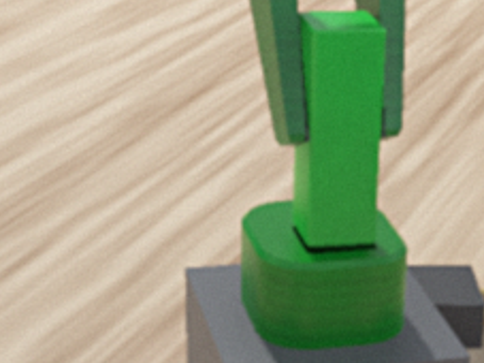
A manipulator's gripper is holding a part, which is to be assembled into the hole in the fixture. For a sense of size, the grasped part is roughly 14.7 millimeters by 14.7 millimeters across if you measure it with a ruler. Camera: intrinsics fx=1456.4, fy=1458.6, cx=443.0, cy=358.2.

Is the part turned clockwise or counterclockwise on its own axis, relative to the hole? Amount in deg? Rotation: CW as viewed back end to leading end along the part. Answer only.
0°

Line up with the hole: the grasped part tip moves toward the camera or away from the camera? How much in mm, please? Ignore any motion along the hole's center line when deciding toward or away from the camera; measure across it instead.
Toward, 0.2 mm

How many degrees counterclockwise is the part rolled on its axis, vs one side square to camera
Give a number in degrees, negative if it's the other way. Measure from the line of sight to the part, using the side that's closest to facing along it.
15

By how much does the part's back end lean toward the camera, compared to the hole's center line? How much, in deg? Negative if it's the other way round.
0

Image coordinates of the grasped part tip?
(333, 232)

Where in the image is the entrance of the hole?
(334, 237)

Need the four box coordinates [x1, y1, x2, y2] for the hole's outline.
[290, 221, 379, 254]

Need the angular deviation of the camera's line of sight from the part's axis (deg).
67°

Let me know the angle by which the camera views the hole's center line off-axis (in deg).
67°

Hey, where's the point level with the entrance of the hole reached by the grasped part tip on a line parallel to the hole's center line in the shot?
(333, 237)
